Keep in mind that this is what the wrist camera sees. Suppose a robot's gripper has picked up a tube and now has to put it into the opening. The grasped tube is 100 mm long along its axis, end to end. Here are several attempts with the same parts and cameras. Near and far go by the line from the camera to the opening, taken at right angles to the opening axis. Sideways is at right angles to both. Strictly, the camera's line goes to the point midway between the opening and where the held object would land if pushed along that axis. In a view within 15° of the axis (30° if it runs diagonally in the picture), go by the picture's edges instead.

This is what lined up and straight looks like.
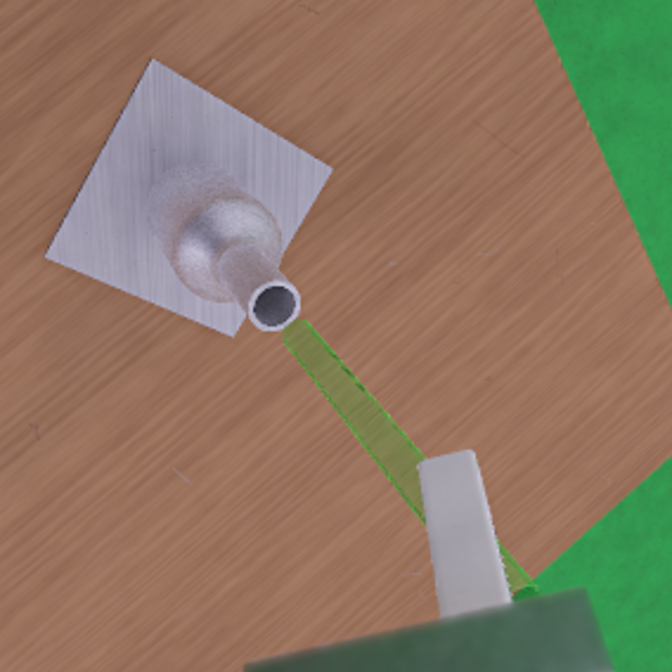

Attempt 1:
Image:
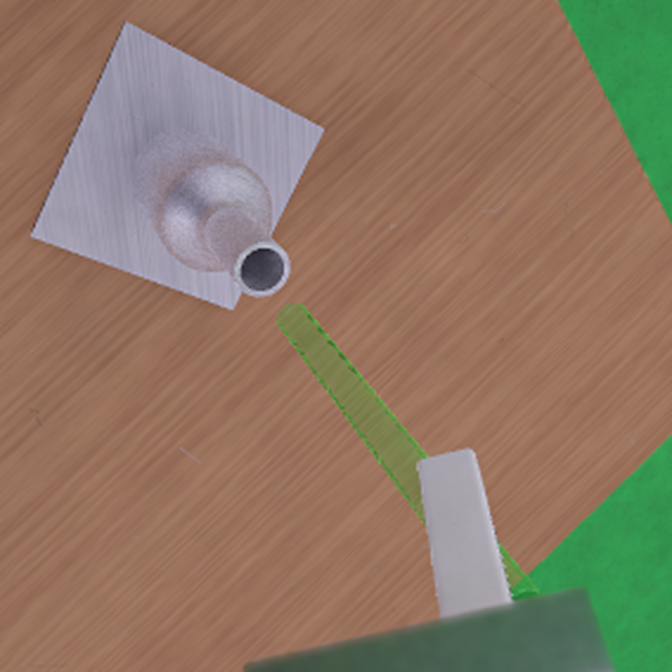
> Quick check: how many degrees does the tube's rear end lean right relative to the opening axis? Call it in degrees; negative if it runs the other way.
1

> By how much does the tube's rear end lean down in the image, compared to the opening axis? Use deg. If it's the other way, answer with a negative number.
3
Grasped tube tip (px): (292, 317)

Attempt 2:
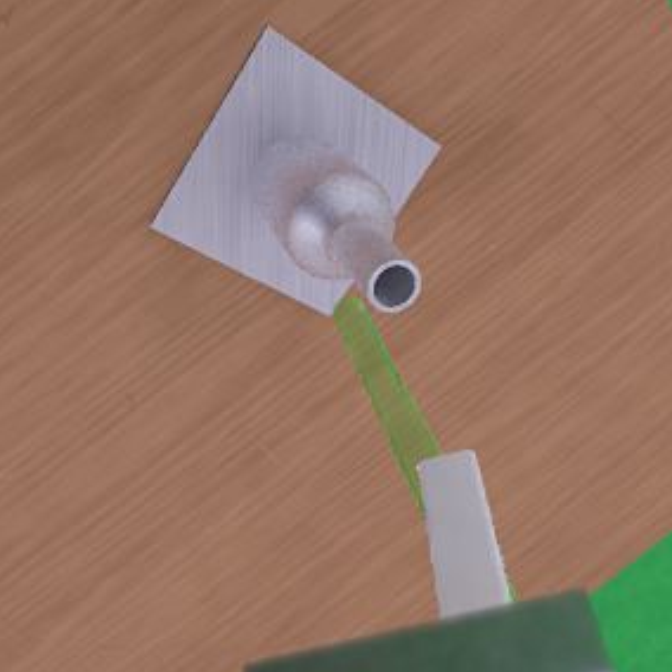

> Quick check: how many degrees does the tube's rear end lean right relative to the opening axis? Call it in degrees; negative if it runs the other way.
-5
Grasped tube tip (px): (347, 310)

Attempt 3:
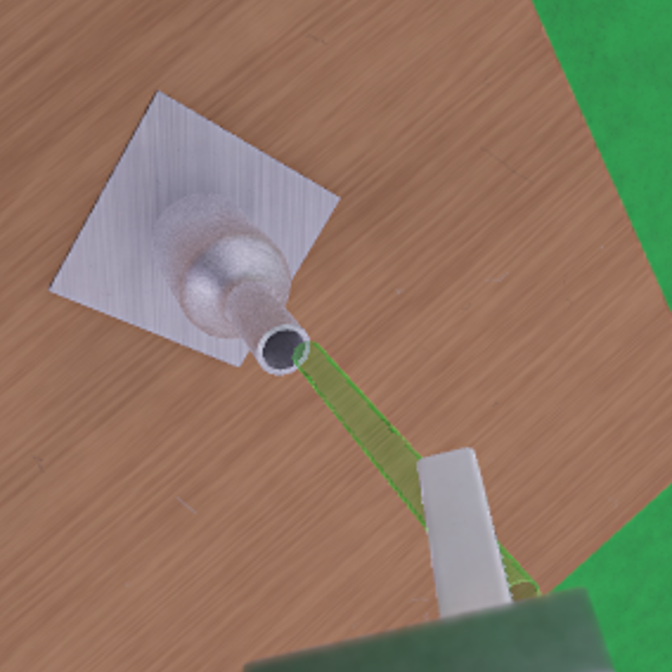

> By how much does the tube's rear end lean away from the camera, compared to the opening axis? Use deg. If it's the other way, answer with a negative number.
-5
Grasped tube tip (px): (307, 355)

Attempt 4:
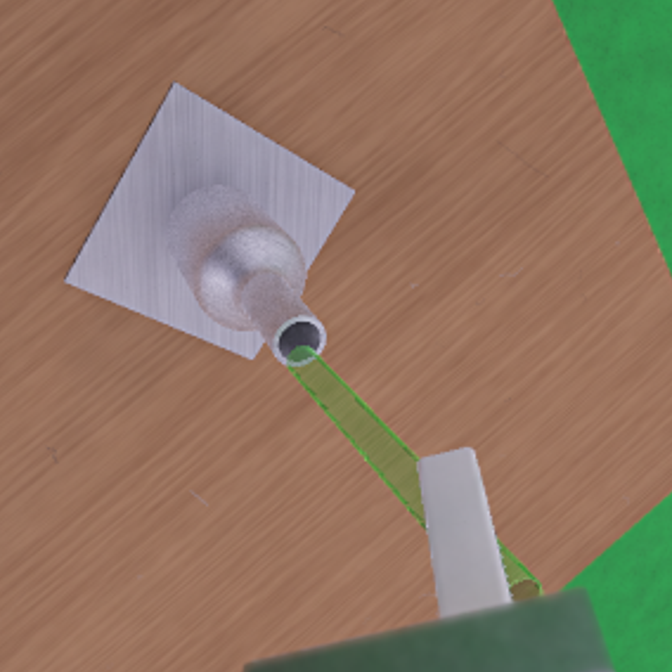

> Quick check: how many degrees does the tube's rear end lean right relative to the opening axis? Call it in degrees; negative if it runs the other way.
3

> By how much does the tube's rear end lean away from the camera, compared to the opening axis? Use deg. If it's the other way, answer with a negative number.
-4
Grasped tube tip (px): (301, 360)

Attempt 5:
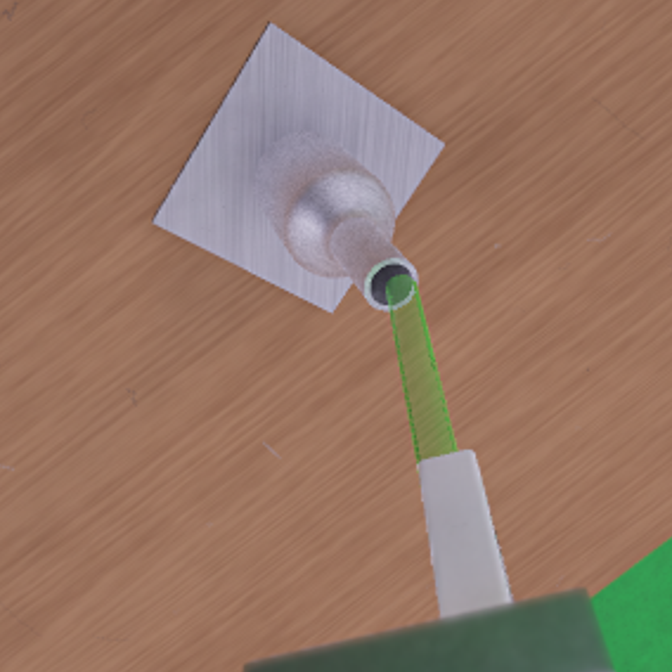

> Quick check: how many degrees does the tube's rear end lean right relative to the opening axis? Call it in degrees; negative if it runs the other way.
-14
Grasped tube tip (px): (401, 288)

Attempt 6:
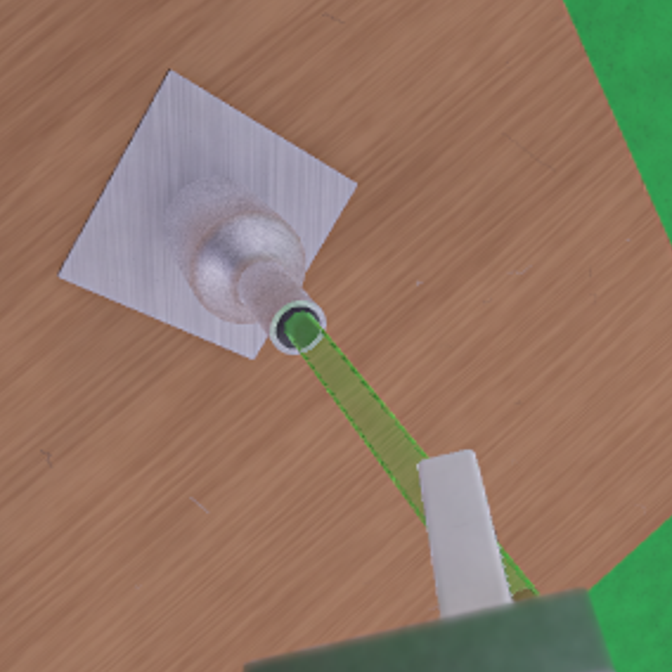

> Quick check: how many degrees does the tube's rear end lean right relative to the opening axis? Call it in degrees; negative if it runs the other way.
0

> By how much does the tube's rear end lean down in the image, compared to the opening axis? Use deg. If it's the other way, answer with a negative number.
3
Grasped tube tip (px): (300, 326)

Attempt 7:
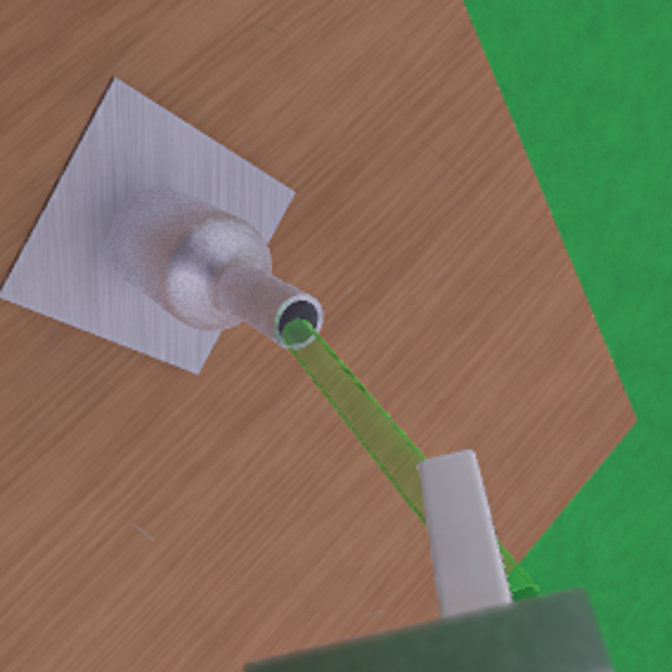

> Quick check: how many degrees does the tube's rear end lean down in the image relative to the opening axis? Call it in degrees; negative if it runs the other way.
10

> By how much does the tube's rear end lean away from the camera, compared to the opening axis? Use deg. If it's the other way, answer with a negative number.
-7
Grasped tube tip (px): (296, 333)
